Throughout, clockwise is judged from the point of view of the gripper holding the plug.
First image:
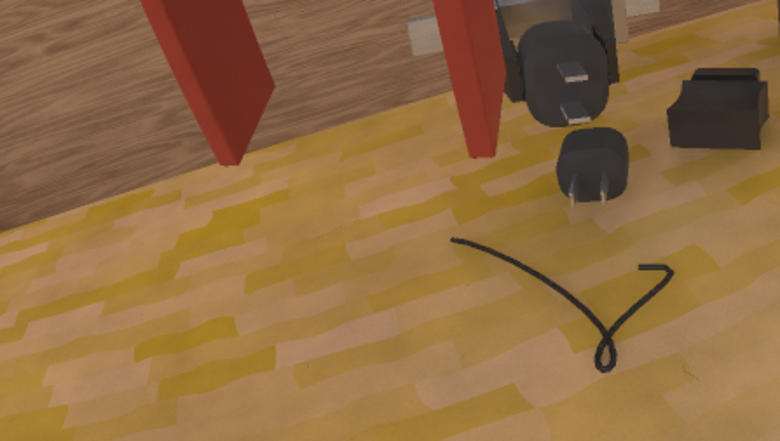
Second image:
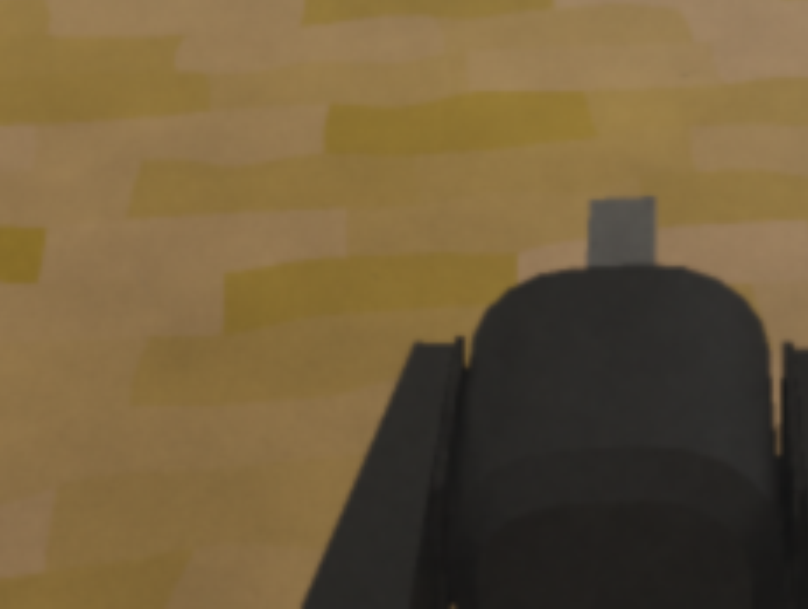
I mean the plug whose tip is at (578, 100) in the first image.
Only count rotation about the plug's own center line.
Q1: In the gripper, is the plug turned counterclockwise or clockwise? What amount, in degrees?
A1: 4° counterclockwise
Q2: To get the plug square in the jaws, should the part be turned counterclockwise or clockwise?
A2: clockwise
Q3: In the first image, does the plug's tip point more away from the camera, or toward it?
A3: toward
